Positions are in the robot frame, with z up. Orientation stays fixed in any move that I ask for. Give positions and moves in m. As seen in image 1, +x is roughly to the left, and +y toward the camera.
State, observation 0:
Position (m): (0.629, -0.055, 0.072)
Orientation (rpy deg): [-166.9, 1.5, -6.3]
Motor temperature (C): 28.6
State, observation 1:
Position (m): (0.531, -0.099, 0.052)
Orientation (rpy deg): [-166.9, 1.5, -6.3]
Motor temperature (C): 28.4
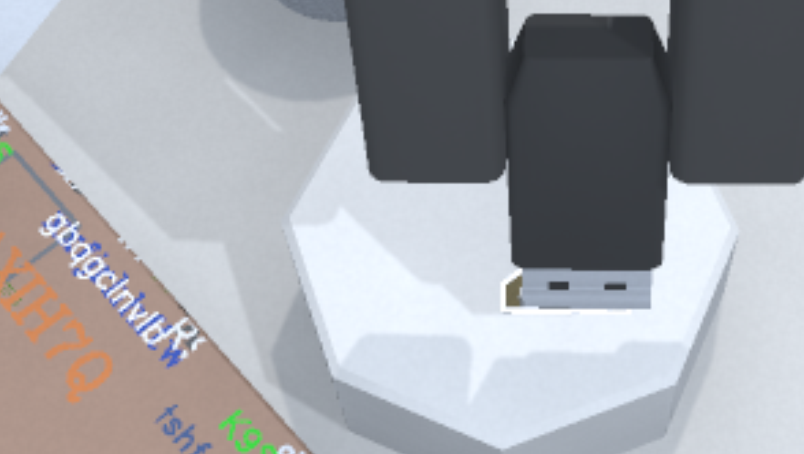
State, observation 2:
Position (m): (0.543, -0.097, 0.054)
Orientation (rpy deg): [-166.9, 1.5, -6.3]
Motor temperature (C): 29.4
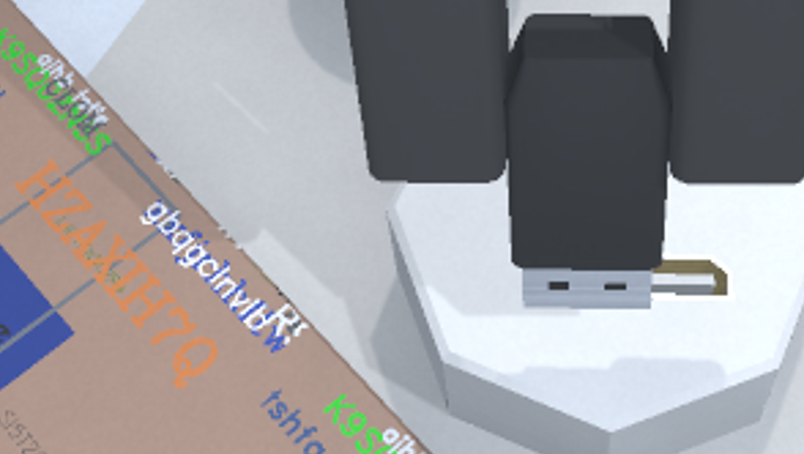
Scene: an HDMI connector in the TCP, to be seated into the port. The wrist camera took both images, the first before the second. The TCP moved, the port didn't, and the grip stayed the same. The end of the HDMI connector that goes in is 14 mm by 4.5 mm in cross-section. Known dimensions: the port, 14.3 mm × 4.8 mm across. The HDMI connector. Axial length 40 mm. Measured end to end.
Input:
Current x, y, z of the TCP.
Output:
(0.543, -0.097, 0.054)

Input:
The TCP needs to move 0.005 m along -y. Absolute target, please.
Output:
(0.543, -0.102, 0.054)

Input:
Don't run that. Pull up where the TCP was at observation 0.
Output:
(0.629, -0.055, 0.072)
